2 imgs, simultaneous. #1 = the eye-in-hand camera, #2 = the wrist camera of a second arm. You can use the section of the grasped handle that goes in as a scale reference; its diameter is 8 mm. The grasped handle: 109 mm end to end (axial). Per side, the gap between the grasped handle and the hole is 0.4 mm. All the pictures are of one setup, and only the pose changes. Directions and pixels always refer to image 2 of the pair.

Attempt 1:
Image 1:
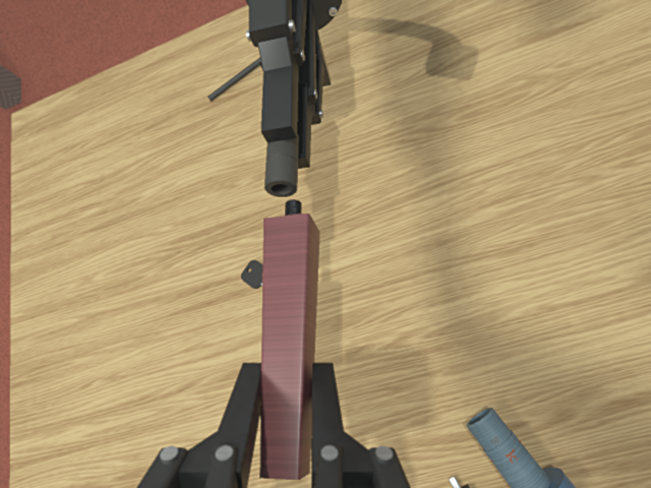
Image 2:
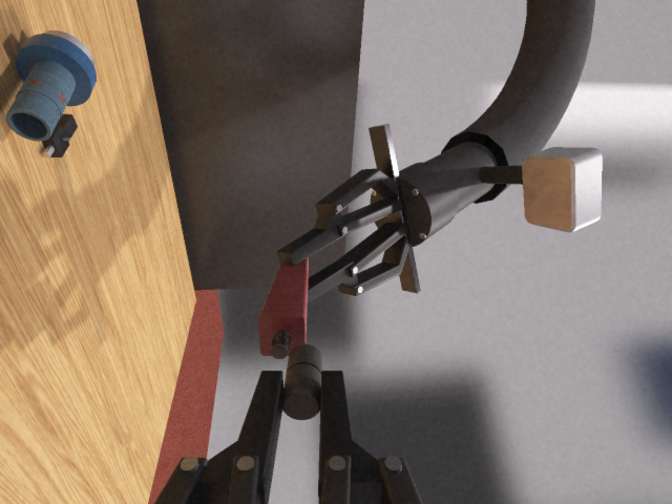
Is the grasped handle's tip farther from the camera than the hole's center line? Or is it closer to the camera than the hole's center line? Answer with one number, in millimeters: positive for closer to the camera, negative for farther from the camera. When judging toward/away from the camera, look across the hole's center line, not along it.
0.5
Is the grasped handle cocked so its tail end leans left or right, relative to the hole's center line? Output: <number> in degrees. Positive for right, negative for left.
0.0

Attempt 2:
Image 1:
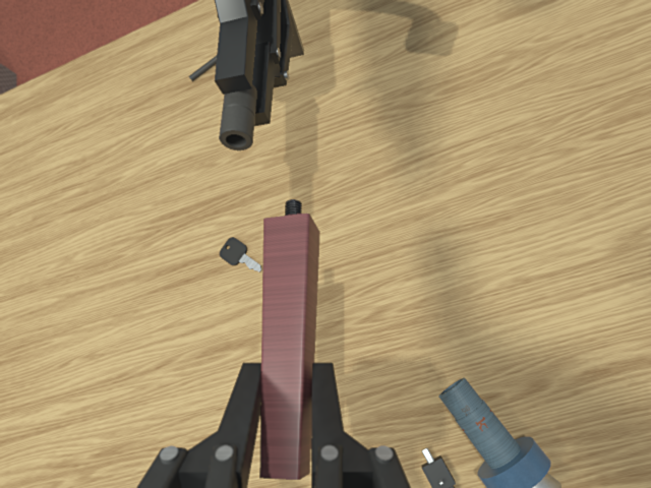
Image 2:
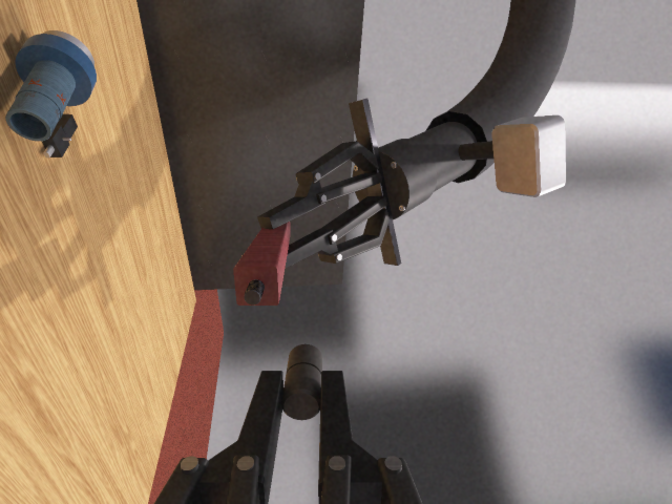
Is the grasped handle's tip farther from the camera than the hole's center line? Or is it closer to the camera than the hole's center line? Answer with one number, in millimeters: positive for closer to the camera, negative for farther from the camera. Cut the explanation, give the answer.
12.2
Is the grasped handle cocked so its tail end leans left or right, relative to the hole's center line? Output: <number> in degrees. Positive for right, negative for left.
0.0

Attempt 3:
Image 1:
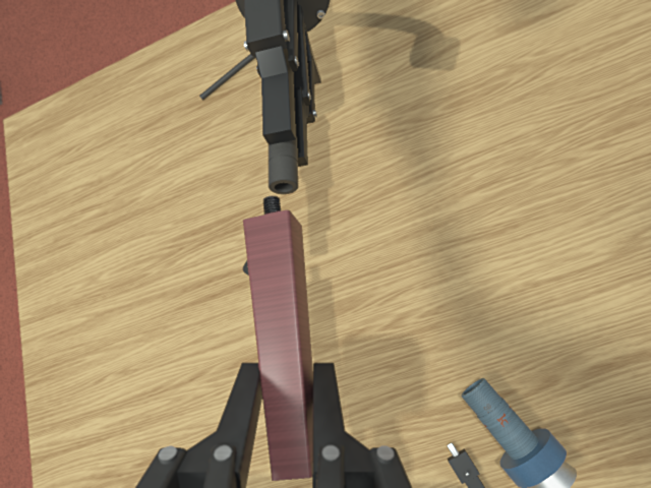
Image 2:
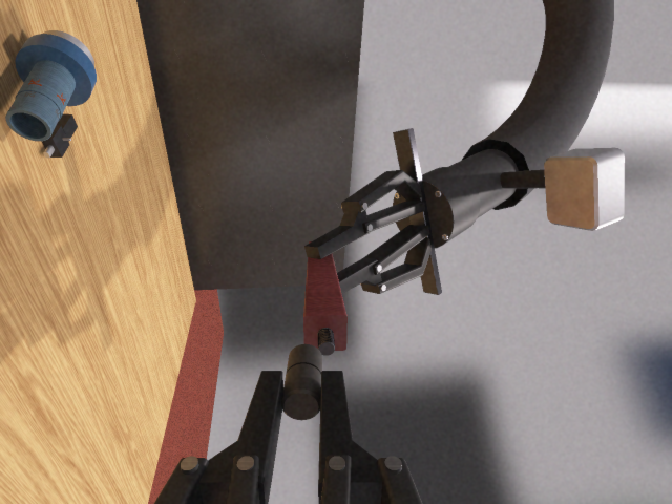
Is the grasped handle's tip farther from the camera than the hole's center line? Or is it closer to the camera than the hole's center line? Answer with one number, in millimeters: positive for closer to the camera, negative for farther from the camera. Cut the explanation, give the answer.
-2.4
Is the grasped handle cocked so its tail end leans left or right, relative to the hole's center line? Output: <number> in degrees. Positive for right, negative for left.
-3.3
